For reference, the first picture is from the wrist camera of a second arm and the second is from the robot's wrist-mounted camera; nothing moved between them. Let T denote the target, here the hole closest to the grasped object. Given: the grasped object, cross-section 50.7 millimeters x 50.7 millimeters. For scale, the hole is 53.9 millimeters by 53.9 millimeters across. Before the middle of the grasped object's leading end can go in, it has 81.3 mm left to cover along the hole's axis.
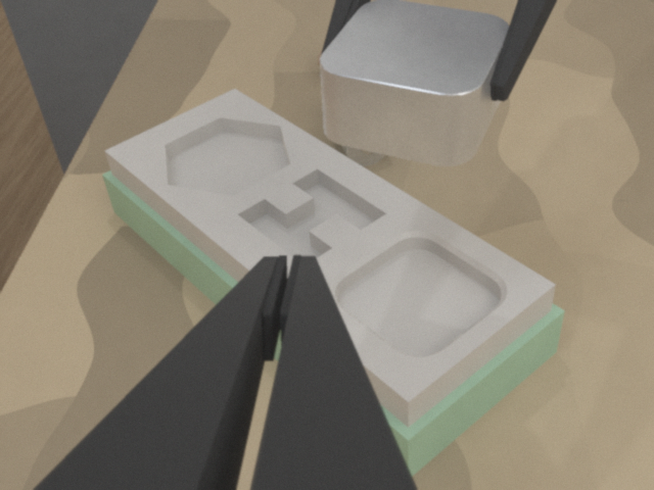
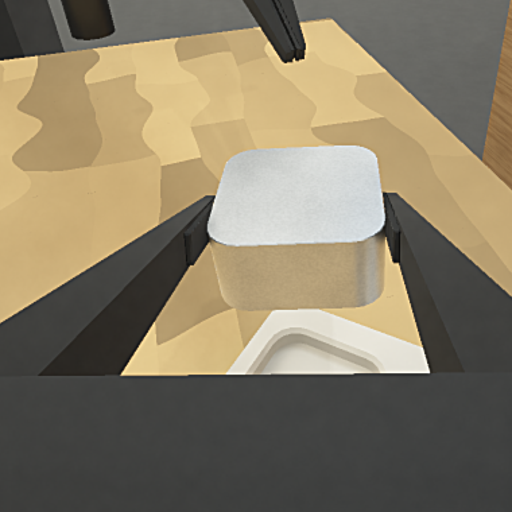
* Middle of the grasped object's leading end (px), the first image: x=413, y=112
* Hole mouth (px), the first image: x=417, y=288
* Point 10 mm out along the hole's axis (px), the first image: x=417, y=270
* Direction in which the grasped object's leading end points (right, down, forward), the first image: [0.05, 0.72, 0.69]
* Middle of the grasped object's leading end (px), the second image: x=304, y=252
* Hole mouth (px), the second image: x=308, y=390
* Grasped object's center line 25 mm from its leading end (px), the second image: x=298, y=191
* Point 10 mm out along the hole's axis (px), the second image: x=306, y=376
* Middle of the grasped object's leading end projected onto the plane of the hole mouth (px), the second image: x=313, y=393
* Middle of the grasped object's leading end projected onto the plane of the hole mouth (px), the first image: x=412, y=284
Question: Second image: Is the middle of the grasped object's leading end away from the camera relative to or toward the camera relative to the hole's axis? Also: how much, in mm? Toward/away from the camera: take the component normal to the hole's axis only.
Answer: Toward, 1.8 mm
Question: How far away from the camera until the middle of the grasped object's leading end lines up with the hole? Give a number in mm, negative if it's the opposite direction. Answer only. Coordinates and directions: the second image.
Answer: 1.8
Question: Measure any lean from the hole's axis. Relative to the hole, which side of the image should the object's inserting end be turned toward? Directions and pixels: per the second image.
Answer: Left
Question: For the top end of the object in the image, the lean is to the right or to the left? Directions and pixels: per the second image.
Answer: left
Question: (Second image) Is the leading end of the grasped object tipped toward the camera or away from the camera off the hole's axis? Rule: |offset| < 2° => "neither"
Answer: neither
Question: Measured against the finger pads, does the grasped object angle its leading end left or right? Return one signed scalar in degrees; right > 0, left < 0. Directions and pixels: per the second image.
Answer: 2
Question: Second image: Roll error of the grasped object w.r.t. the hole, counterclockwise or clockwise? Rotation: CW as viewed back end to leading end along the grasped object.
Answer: Counterclockwise
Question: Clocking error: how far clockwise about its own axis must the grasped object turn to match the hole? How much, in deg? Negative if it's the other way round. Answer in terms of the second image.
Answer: 26
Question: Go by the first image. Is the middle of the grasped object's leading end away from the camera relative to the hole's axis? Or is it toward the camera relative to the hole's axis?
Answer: Away
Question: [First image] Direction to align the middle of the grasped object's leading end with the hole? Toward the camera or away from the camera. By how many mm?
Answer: Toward, 2.3 mm
